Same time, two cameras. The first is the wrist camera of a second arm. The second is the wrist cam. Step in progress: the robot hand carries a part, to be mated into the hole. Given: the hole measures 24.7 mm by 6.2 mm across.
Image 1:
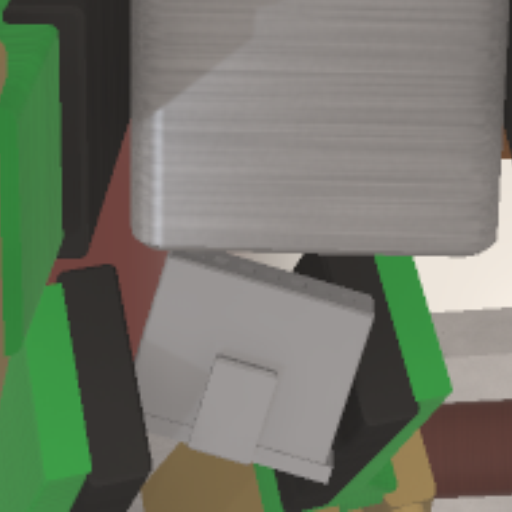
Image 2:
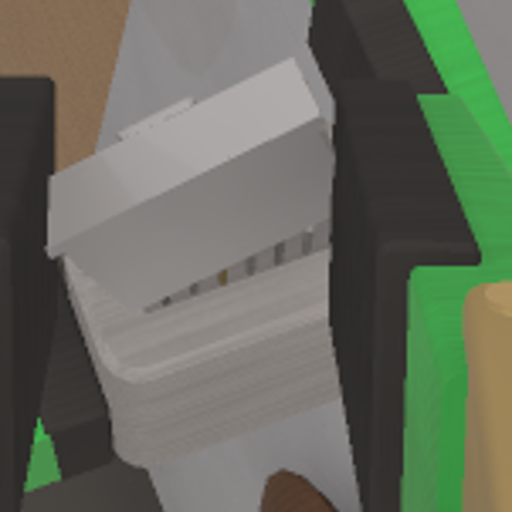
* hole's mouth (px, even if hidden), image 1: [296, 216]
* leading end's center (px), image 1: [272, 275]
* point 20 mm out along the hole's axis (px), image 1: [292, 378]
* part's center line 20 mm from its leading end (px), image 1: [221, 436]
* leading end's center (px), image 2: [235, 234]
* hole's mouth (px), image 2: [252, 243]
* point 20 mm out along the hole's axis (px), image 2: [259, 162]
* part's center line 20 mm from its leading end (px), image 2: [169, 154]
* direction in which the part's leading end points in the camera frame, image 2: [0.31, 0.46, 0.83]
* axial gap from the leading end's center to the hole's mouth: 7.9 mm
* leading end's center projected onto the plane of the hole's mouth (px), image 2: [233, 263]
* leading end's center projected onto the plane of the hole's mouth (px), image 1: [274, 210]
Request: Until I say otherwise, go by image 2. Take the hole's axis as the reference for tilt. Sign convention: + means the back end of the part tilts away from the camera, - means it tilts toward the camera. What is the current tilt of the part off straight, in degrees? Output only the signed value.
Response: -2
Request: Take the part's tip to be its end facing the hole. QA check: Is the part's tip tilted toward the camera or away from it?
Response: The tip is tilted 2° away from the camera.
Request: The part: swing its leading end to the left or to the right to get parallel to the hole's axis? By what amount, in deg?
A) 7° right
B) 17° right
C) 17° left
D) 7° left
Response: C
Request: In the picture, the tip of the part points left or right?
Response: right
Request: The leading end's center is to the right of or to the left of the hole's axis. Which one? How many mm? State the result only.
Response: left, 1.7 mm
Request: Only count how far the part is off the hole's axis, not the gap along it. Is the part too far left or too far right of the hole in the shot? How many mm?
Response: Left, 1.7 mm
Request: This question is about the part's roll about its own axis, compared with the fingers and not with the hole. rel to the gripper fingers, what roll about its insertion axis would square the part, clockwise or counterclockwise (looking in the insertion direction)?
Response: clockwise
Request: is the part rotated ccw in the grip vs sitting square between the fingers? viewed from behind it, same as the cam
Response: yes
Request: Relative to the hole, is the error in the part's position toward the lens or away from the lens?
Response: Toward the lens
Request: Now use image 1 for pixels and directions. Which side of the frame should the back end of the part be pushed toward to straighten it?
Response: Right
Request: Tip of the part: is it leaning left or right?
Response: Right.
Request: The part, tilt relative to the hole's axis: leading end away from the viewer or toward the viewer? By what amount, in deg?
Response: away, 5°
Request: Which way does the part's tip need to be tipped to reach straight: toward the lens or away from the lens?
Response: Toward the lens, by 5°.
